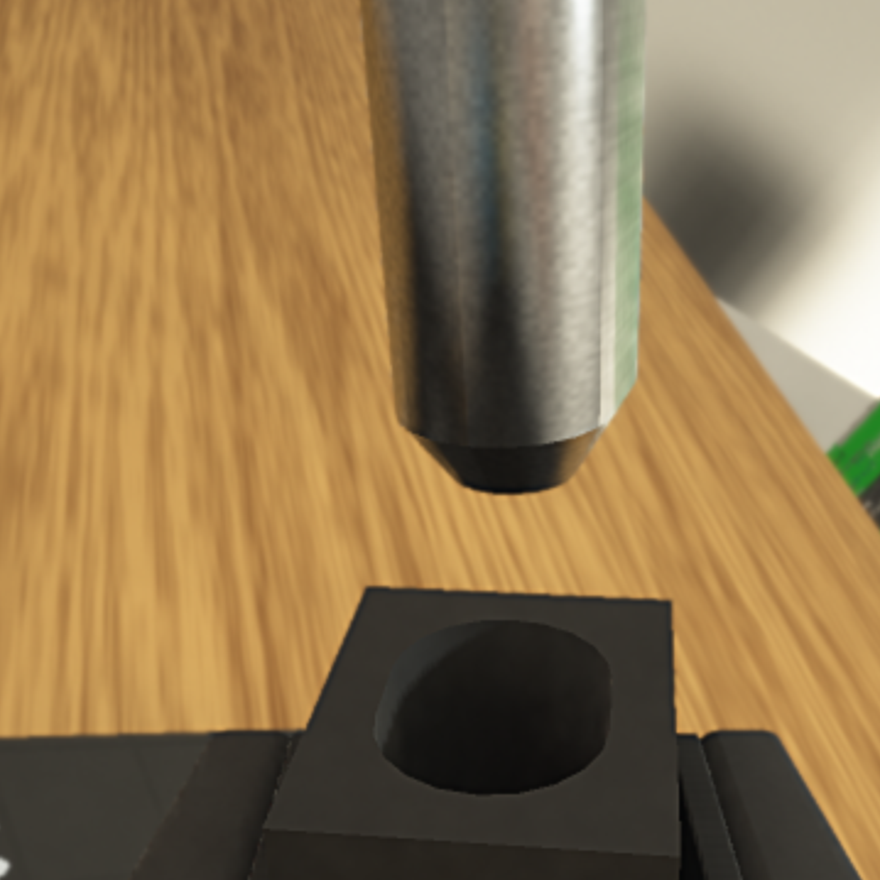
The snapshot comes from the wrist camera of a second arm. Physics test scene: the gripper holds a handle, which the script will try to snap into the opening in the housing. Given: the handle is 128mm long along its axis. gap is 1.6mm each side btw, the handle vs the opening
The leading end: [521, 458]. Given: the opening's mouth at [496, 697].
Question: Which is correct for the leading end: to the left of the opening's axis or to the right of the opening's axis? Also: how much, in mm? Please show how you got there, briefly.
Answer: Leading end at [521, 458], opening at [496, 697]
Gap along the axis ≈ 17.2 mm
Pushed straight in, it lands at [521, 710]
Its miss has a component of 25.2 px to the right
Scale that way ≈ 15.53 px/mm
Offset = 25.2 / 15.53 = 1.6 mm
Final answer: 1.6 mm right

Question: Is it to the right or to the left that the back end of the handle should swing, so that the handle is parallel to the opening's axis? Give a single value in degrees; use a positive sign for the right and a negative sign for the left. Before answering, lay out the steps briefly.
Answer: Leading end at [521, 458]
20 mm back along its center line: [510, 62]
If it were straight, that would be at [522, 62]
The difference has a component of 12.0 px to the left
At about 21.17 px/mm, that's 12.0 / 21.17 = 0.6 mm
Its back end leans asin(0.6 / 20) = 2° that way, so its leading end points to the right
Final answer: 2

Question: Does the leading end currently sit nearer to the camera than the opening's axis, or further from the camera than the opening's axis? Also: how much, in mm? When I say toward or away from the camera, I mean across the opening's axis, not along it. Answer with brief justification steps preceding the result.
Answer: Leading end at [521, 458], opening at [496, 697]
Gap along the axis ≈ 17.2 mm
Pushed straight in, it lands at [521, 710]
Its miss has a component of 12.5 px nearer to the camera
Scale that way ≈ 8.84 px/mm
Offset = 12.5 / 8.84 = 1.4 mm
Final answer: 1.4 mm nearer

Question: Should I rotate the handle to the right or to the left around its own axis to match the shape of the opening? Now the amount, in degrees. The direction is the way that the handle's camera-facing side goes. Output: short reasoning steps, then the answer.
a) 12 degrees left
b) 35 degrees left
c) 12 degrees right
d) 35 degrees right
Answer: Across its leading end, its midline runs from [463, 453] to [582, 464]
Matched to the opening, that would run from [460, 458] to [584, 459]
So it's rolled about 12° to the left
Final answer: c

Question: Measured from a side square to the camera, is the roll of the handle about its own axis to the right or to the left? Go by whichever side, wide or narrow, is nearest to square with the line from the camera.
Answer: Left

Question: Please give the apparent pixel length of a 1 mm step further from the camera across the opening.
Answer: 8.7

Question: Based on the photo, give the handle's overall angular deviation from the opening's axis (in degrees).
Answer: 2
